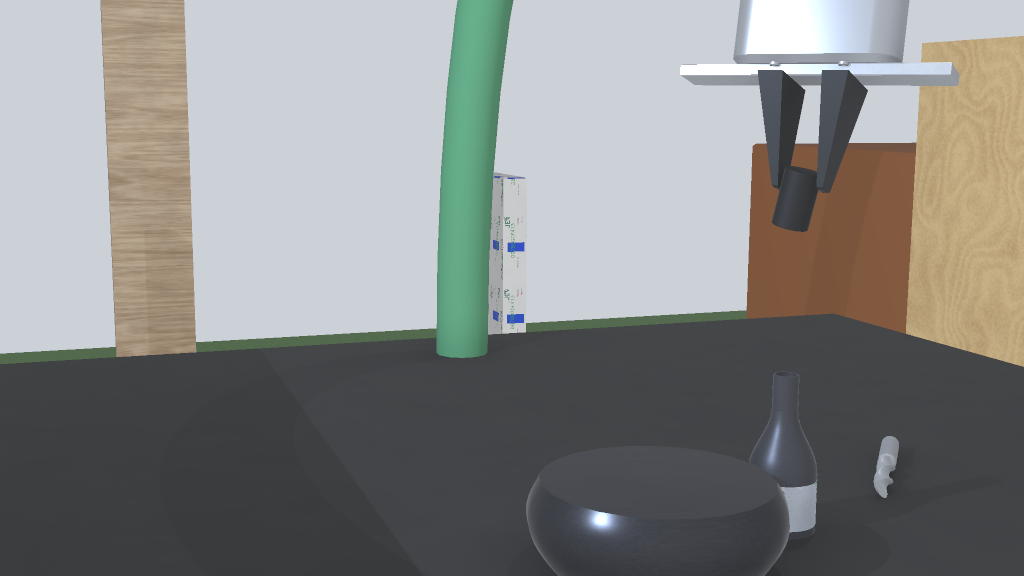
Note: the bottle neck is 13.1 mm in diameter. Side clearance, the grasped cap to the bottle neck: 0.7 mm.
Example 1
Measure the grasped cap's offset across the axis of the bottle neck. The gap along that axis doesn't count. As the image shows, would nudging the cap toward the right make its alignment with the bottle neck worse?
No

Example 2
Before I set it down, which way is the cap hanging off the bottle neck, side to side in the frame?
Left

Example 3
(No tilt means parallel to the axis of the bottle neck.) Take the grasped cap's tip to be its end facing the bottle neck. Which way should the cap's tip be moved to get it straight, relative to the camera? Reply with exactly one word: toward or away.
toward

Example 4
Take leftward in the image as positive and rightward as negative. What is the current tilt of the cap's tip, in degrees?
12°

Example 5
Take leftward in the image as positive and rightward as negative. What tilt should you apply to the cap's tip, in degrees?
-12°
